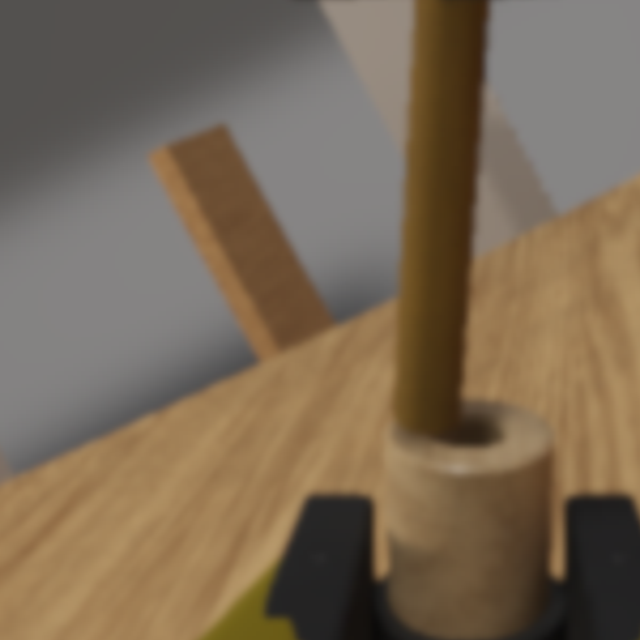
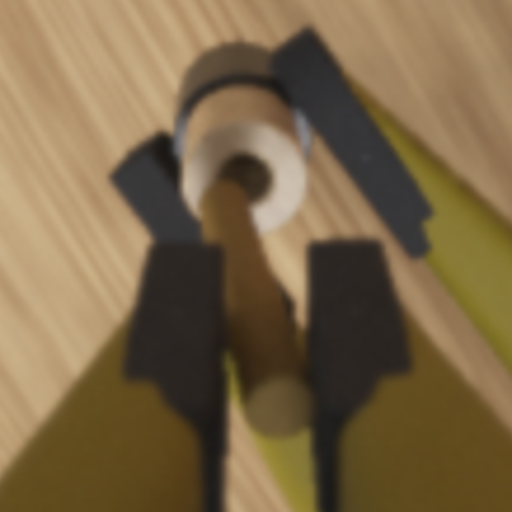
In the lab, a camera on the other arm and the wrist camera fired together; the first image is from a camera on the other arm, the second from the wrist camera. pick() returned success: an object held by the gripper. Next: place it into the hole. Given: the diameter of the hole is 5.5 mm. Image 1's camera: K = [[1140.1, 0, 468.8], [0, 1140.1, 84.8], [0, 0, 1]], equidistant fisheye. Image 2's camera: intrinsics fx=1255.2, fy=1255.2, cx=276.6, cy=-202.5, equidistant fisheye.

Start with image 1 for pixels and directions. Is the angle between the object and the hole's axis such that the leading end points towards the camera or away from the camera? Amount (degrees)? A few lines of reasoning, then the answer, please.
If it were straight, the object would be seen about 66° from end-on
It's seen about 63° from end-on
Its rear end leans 66 - 63 = 3° towards the camera, so its leading end points away from the camera
=> away, 3 degrees

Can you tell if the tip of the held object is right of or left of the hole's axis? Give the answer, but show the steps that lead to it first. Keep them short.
Leading end at (426, 421), hole at (469, 430)
Gap along the axis ≈ 0.9 mm
Pushed straight in, it lands at (426, 432)
Its miss has a component of 42.8 px left
Scale that way ≈ 13.34 px/mm
Offset = 42.8 / 13.34 = 3.2 mm
=> left

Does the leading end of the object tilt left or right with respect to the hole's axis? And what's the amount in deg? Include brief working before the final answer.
Leading end at (426, 421)
30 mm back along its center line: (451, 19)
If it were straight, that would be at (423, 17)
The difference has a component of 27.8 px right
At about 14.61 px/mm, that's 27.8 / 14.61 = 1.9 mm
Its rear end leans asin(1.9 / 30) = 4° that way, so its leading end points left
=> left, 4 degrees
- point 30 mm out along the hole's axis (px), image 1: (470, 30)
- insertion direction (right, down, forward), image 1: [0.00, 0.99, 0.13]
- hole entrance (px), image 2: (245, 180)
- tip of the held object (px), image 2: (222, 203)
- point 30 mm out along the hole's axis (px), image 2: (256, 293)
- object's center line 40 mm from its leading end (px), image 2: (271, 375)
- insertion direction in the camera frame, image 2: [-0.05, -0.01, 1.00]
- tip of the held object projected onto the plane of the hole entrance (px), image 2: (222, 200)

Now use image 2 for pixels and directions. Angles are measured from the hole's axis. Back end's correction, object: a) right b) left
b
